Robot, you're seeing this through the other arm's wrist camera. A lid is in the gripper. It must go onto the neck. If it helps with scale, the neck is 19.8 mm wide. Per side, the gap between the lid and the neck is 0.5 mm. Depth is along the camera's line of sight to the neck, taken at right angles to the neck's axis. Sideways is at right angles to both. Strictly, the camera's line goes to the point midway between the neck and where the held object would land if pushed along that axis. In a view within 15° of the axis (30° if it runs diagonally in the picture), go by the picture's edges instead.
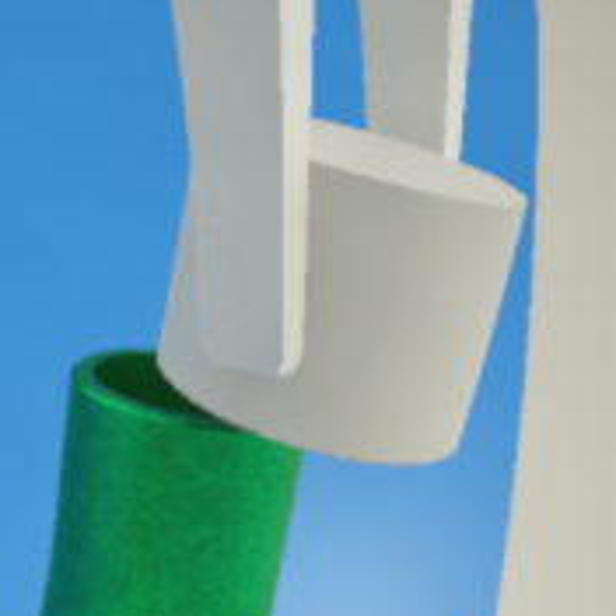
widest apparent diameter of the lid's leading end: 313 px
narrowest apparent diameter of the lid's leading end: 100 px
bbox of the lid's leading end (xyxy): [157, 334, 456, 467]
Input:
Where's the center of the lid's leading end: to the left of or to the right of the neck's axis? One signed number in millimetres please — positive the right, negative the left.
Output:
9.3
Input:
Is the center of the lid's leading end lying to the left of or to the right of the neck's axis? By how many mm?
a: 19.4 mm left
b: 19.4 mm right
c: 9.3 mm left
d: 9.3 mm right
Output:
d
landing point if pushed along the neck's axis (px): (304, 420)
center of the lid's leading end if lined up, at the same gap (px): (195, 358)
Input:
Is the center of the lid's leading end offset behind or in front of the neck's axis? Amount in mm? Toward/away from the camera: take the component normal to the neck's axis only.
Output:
in front, 4.1 mm
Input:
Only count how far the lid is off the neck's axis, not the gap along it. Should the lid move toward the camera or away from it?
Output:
away
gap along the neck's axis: 2.1 mm
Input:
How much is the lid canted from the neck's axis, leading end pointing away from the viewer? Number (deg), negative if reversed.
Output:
3
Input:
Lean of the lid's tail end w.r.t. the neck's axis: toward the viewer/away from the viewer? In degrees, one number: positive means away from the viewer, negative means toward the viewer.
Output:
-3
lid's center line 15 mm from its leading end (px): (353, 206)
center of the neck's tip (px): (191, 383)
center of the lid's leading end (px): (309, 394)
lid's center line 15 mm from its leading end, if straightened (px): (337, 201)
